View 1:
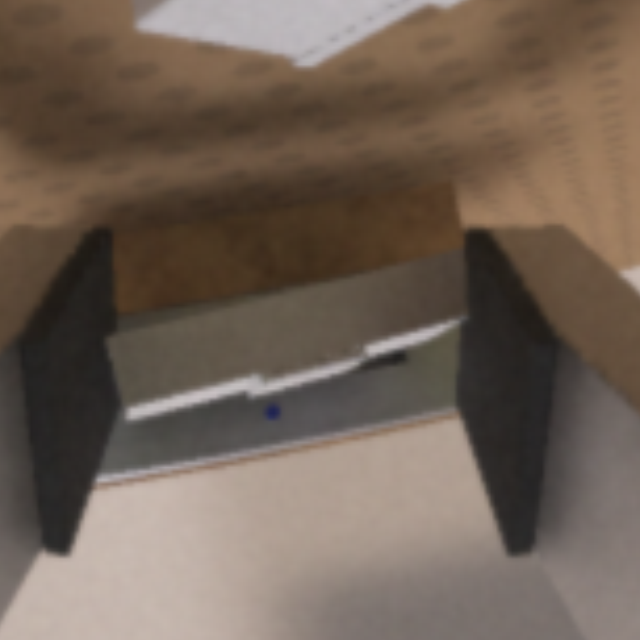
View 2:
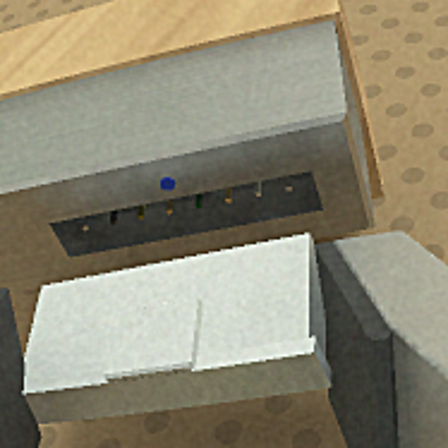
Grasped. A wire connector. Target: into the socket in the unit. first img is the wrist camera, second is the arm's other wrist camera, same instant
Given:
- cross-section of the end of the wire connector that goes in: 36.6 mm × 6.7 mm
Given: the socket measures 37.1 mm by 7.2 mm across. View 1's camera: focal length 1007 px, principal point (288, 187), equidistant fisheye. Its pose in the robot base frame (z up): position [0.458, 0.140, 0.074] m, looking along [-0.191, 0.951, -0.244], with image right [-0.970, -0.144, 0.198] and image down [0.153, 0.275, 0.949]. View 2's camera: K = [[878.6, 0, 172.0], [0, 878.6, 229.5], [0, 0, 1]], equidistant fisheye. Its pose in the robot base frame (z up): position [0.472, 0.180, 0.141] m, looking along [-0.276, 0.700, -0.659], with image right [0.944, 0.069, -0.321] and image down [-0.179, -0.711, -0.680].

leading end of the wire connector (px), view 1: (273, 353)
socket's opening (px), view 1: (262, 362)
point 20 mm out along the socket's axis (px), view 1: (284, 342)
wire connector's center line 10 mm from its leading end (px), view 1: (289, 338)
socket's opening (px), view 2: (183, 216)
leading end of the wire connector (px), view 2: (178, 276)
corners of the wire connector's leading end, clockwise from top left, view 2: (42, 284), (309, 231), (325, 266), (66, 313)
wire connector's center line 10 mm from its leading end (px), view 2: (169, 340)
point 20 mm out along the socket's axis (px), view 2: (173, 333)
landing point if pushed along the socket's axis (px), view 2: (183, 216)
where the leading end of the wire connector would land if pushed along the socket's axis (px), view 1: (262, 362)
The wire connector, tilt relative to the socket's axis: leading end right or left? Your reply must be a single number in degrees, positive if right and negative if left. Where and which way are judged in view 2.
+2
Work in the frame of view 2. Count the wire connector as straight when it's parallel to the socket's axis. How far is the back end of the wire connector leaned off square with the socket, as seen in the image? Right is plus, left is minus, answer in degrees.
-2°
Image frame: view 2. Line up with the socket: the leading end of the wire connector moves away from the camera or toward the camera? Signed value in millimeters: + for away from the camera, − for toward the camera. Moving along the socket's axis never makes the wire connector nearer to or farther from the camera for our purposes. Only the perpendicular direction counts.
0
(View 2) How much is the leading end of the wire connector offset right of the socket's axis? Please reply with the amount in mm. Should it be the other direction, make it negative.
0
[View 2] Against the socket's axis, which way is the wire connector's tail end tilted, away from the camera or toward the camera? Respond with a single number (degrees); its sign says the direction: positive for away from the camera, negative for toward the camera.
+3
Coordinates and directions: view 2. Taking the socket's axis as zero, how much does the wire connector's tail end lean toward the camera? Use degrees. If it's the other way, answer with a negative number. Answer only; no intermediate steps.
-3
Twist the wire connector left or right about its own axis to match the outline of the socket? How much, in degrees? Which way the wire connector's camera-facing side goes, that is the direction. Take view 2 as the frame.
5° right
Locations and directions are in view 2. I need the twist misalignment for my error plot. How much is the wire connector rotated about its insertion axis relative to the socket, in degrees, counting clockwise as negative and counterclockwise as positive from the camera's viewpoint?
5°
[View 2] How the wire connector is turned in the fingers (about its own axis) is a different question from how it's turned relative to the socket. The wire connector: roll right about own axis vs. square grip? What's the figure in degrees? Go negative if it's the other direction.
-17
